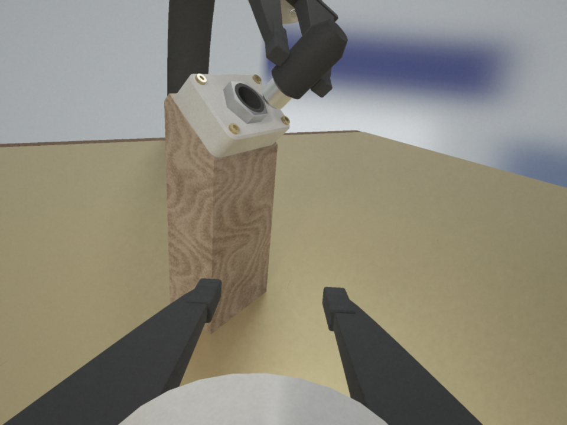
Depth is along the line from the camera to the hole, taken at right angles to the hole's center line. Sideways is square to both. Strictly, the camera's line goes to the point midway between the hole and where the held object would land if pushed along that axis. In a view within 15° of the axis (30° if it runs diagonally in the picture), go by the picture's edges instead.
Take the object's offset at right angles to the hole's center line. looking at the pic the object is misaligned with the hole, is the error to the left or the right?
to the right
